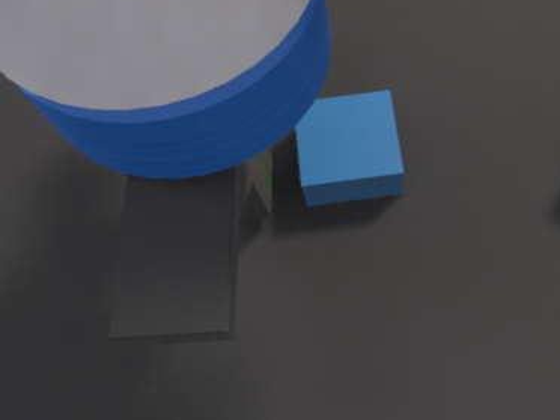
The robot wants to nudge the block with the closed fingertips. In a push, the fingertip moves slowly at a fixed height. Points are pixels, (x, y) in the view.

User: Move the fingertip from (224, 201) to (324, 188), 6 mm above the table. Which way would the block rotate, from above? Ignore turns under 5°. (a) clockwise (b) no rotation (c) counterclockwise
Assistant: c
